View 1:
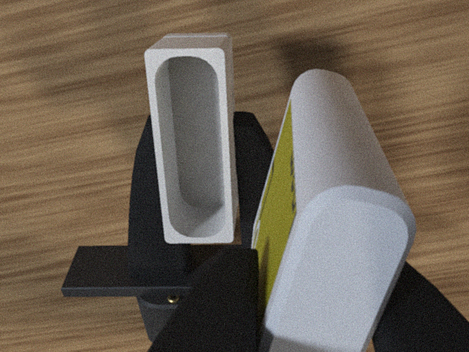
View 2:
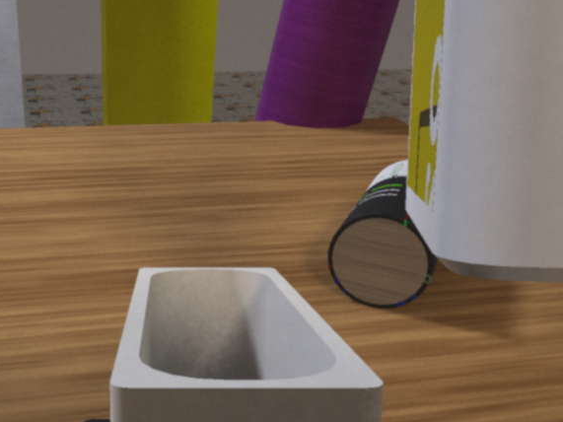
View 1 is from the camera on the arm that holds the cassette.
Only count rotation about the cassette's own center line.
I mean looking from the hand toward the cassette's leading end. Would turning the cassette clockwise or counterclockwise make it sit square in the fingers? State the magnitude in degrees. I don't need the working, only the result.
15° counterclockwise

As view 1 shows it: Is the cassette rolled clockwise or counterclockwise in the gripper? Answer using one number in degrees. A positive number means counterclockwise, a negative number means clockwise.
-15

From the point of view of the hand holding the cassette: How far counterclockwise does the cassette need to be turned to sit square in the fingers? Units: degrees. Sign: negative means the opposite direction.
15
